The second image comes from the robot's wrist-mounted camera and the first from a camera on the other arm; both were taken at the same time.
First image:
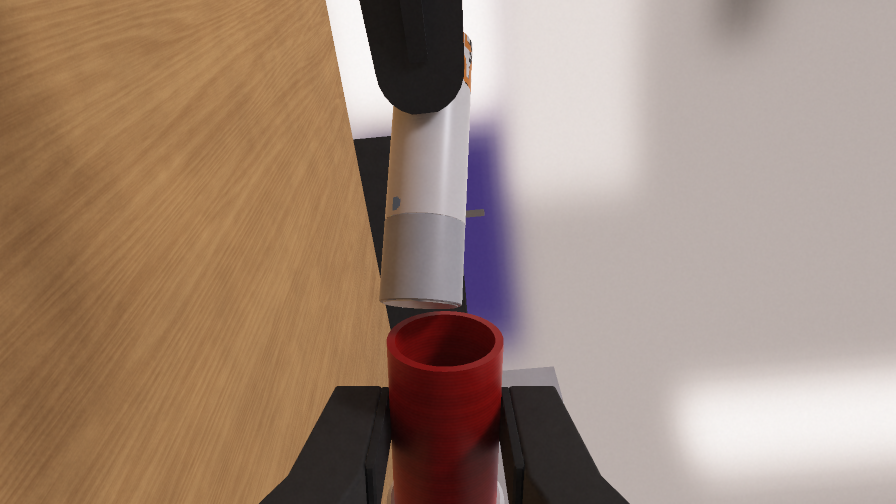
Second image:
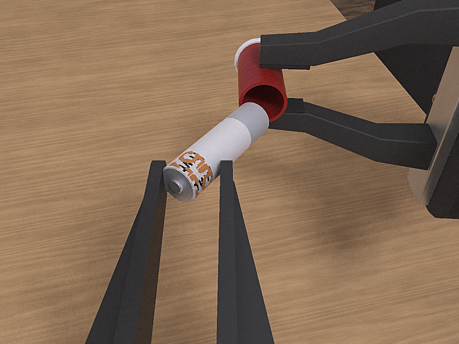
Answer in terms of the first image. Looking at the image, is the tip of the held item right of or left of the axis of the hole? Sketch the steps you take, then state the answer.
Leading end at (420, 305), hole at (445, 338)
Gap along the axis ≈ 4.3 mm
Pushed straight in, it lands at (420, 327)
Its miss has a component of 24.1 px left
Scale that way ≈ 5.82 px/mm
Offset = 24.1 / 5.82 = 4.1 mm
Final answer: left
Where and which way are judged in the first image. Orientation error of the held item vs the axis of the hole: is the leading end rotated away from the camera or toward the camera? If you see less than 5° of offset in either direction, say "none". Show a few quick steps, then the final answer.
If it were straight, the held item would be seen about 63° from end-on
It's seen about 96° from end-on
Its rear end leans 96 - 63 = 33° away from the camera, so its leading end points toward the camera
Final answer: toward
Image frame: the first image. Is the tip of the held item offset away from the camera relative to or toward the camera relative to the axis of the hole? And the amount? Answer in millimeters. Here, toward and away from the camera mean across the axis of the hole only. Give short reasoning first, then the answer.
The first image: leading end at (420, 305), hole at (445, 338)
The second image: leading end at (254, 118), hole at (263, 103)
Let g be the gap along the axis, d the offset away from the first image's camera, and s the offset to the right in the first image
s ≈ -4.1 mm
In the first image it looks 5.6 mm out along the axis: 0.86 g + 0.51 d + 0.01 s = 5.6
In the second image it looks -4.2 mm across the axis (right is positive): -0.99 d + 0.1 s = -4.2
Solving: g = 4.3 mm, d = 3.8 mm
Final answer: away, 3.8 mm
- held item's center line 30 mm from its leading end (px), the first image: (429, 142)
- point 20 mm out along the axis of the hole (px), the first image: (444, 225)
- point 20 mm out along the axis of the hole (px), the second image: (266, 132)
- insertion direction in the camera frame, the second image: [0.00, -0.66, 0.75]
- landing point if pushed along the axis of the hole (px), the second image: (253, 112)
